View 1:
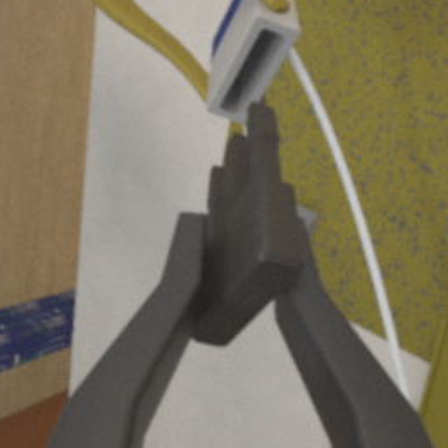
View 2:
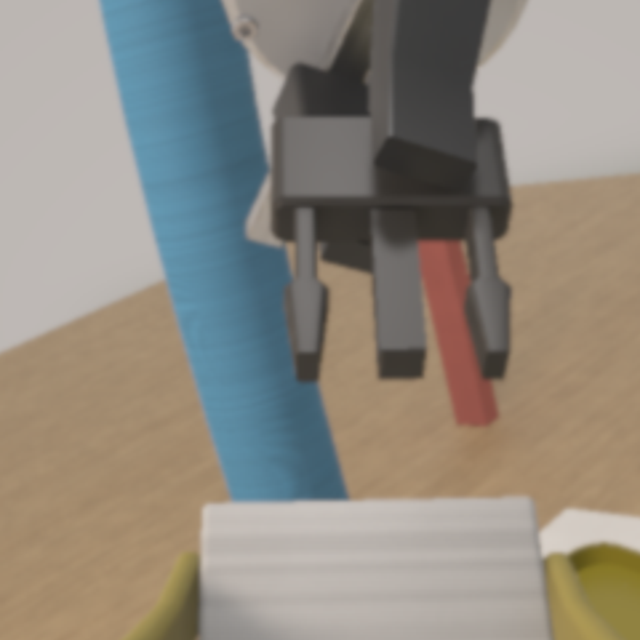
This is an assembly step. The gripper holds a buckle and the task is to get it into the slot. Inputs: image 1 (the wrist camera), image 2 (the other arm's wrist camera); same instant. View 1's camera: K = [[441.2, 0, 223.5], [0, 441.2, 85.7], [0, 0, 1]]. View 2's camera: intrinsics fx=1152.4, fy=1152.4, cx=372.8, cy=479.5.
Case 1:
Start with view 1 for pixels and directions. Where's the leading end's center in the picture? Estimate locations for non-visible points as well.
[240, 141]

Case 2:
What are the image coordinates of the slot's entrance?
[250, 74]

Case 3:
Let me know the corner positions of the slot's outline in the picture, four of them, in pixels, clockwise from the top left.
[262, 27], [286, 36], [239, 116], [217, 108]

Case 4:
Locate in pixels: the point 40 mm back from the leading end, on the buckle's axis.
[241, 271]

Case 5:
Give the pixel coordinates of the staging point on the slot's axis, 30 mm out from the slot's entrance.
[252, 137]

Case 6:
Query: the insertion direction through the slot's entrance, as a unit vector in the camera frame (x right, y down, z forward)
[0.03, -0.60, 0.80]

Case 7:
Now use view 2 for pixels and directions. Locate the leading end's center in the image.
[402, 366]

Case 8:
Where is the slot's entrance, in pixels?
[368, 529]

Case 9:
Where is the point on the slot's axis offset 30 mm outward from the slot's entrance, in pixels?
[358, 350]

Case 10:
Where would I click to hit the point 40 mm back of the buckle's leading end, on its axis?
[387, 172]

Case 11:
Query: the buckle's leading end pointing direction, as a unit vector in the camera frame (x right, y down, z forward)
[0.05, 0.84, -0.54]

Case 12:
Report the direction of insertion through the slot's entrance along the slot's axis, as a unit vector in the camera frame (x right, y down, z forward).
[0.05, 0.84, -0.53]

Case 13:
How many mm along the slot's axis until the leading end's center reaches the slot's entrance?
26.2 mm

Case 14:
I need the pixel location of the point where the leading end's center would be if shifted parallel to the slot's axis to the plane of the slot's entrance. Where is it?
[414, 524]

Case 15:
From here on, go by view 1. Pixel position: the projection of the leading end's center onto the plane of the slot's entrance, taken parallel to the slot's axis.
[240, 87]

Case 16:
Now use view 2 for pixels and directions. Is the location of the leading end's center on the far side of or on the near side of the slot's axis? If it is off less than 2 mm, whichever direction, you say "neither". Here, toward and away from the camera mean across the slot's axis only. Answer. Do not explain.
neither

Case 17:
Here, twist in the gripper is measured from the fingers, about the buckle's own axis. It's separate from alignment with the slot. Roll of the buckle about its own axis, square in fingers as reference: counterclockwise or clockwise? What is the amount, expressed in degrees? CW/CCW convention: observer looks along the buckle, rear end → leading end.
Clockwise, 21.0 degrees

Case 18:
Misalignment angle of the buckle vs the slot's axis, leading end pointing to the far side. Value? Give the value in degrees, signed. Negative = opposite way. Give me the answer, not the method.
-0.2

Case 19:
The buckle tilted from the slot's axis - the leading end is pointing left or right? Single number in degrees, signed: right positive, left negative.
-0.1

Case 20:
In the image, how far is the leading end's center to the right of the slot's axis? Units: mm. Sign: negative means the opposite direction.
6.2

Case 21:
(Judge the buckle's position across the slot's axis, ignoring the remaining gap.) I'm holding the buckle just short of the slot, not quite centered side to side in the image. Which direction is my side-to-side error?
Rightward.

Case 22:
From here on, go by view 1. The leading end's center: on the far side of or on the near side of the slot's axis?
Far side

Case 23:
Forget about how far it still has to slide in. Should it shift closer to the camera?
Yes
